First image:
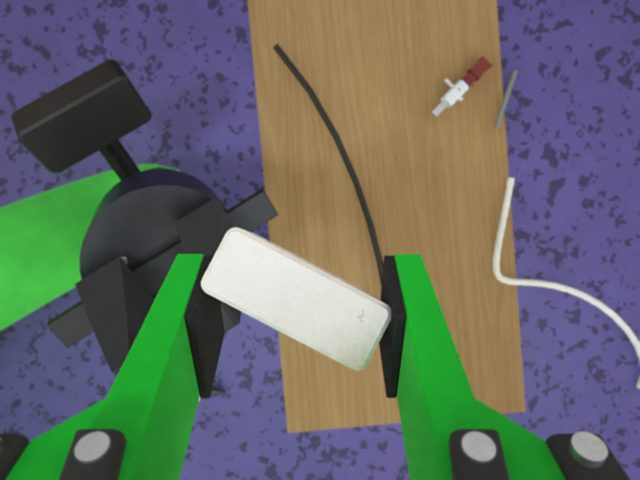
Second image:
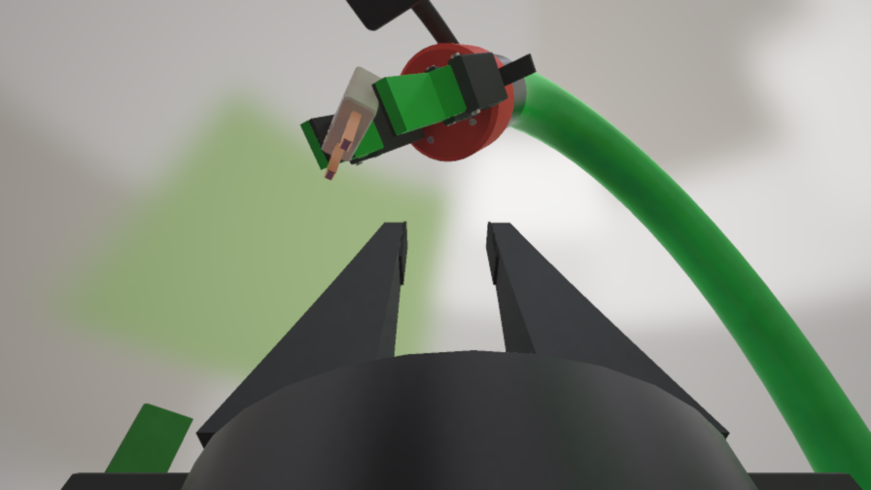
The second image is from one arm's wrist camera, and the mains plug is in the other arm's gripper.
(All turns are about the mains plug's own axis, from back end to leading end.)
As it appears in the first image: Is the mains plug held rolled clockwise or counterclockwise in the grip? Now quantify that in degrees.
27.4° clockwise
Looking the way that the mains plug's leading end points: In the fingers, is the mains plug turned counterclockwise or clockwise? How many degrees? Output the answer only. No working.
27.4° clockwise
